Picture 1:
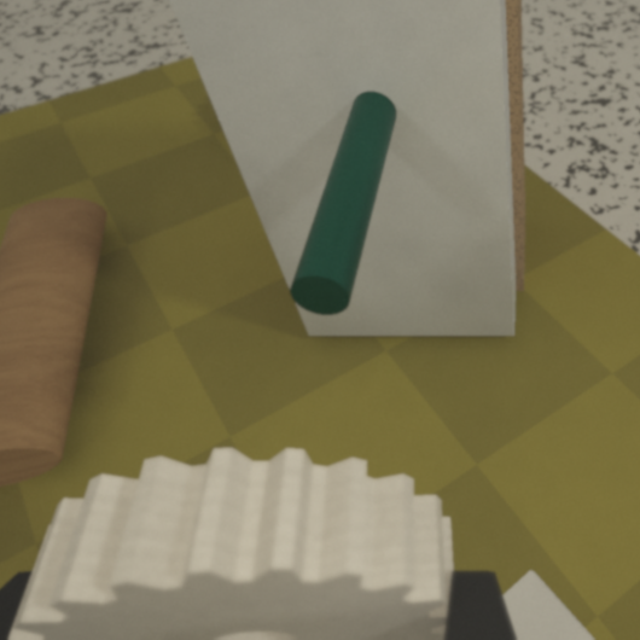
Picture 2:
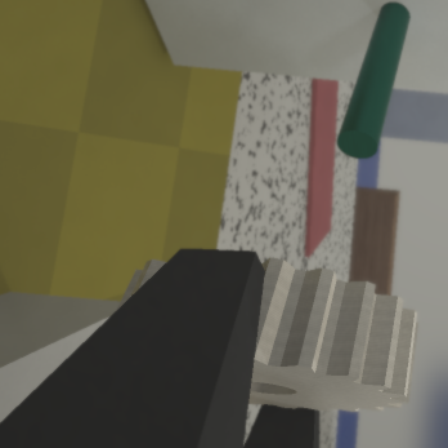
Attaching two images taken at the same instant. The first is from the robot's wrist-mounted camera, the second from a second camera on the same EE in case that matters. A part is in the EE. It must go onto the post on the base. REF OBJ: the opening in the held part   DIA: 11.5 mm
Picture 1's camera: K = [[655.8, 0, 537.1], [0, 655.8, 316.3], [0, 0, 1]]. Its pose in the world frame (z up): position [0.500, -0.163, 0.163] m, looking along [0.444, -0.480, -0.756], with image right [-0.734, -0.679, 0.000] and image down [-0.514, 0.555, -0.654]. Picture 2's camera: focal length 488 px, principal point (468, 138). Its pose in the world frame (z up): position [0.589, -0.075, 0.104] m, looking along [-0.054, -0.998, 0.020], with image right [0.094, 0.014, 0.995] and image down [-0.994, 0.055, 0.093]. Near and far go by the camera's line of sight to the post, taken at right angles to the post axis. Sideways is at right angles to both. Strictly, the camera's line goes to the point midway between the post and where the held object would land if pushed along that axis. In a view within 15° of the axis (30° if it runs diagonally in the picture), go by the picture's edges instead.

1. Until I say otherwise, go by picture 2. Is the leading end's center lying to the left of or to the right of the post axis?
left

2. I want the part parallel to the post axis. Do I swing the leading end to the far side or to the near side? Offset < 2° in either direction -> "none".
far side
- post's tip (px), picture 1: (320, 296)
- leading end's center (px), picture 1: (267, 541)
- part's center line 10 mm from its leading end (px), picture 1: (257, 618)
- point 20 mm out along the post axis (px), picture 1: (291, 393)
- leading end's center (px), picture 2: (284, 307)
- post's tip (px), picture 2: (357, 145)
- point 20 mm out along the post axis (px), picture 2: (337, 213)
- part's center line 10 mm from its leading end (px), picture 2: (267, 366)
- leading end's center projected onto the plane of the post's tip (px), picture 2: (338, 145)
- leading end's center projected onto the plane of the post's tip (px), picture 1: (330, 314)

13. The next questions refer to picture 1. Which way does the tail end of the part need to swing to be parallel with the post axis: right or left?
left

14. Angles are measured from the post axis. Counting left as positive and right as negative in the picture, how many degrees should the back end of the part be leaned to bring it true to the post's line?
7.4°
